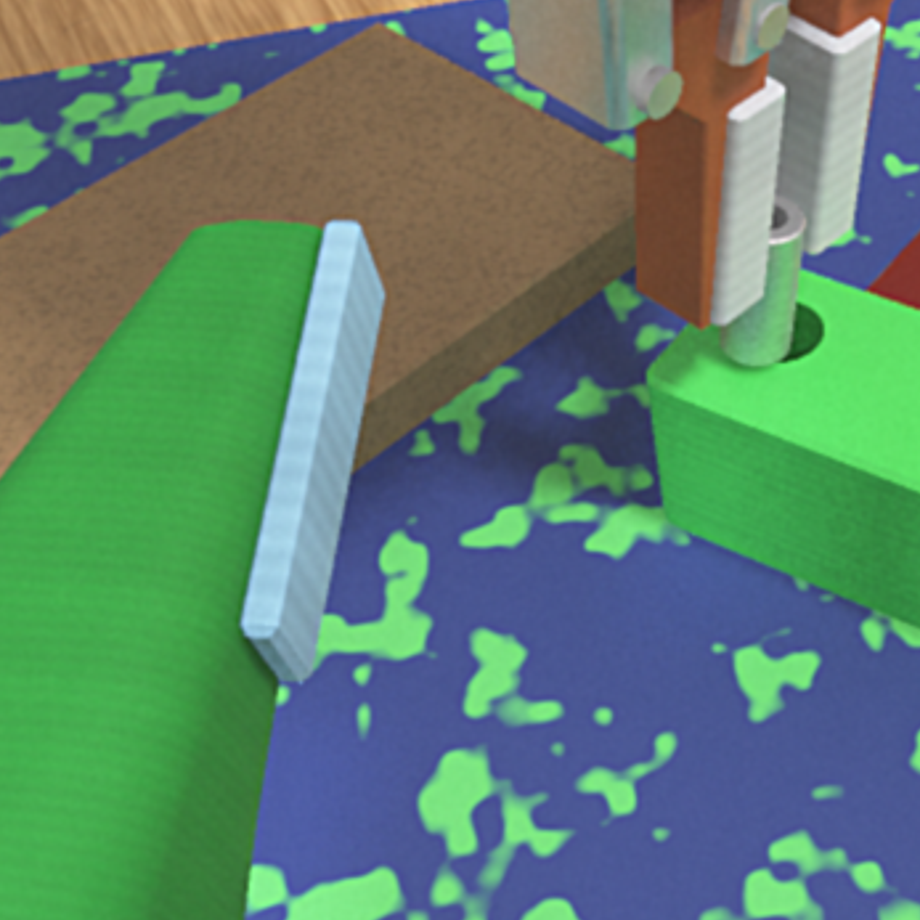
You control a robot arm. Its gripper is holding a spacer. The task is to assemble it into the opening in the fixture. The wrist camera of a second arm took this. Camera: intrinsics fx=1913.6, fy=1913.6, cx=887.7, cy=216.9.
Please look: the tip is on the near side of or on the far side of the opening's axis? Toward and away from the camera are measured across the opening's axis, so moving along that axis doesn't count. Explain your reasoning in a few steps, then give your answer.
Tip at (755, 340), opening at (779, 331)
Gap along the axis ≈ 1.6 mm
Pushed straight in, it lands at (755, 350)
Its miss has a component of 17.8 px to the near side
Scale that way ≈ 6.04 px/mm
Offset = 17.8 / 6.04 = 2.9 mm
Answer: near side

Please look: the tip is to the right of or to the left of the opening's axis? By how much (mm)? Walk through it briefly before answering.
Tip at (755, 340), opening at (779, 331)
Gap along the axis ≈ 1.6 mm
Pushed straight in, it lands at (755, 350)
Its miss has a component of 24.7 px left
Scale that way ≈ 8.71 px/mm
Offset = 24.7 / 8.71 = 2.8 mm
Answer: left, 2.8 mm

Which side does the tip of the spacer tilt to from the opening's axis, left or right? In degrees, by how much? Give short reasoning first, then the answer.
Tip at (755, 340)
10 mm back along its center line: (761, 275)
If it were straight, that would be at (749, 275)
The difference has a component of 12.0 px right
At about 9.07 px/mm, that's 12.0 / 9.07 = 1.3 mm
Its top leans asin(1.3 / 10) = 7° that way, so its tip points left
Answer: left, 7°

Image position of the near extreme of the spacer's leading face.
(756, 365)

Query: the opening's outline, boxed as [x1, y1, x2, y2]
[733, 299, 824, 363]

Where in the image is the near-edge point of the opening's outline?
(781, 363)

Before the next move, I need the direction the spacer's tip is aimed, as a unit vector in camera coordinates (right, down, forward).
[-0.12, 0.76, 0.64]

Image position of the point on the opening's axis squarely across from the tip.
(778, 321)
